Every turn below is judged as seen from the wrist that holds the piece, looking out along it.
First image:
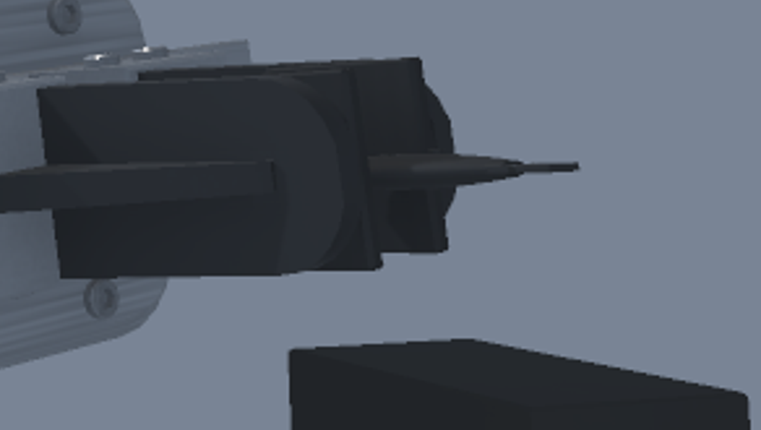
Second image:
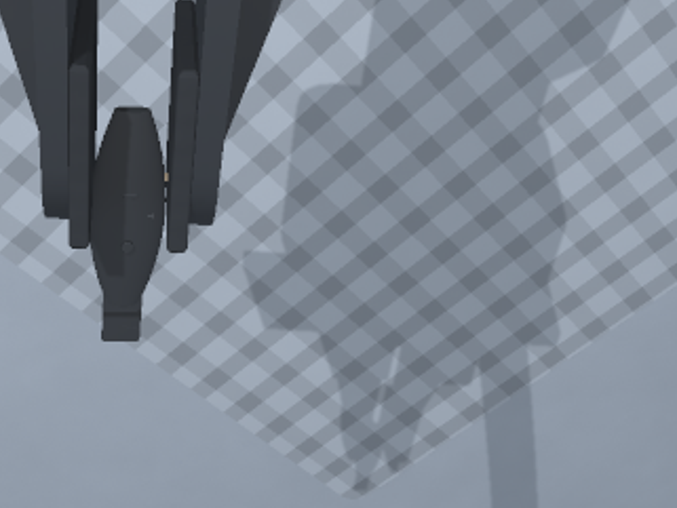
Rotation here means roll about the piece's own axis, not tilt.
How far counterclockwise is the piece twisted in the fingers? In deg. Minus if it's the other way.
5.9

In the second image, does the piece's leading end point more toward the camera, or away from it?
away

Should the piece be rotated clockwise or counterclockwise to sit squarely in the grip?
clockwise
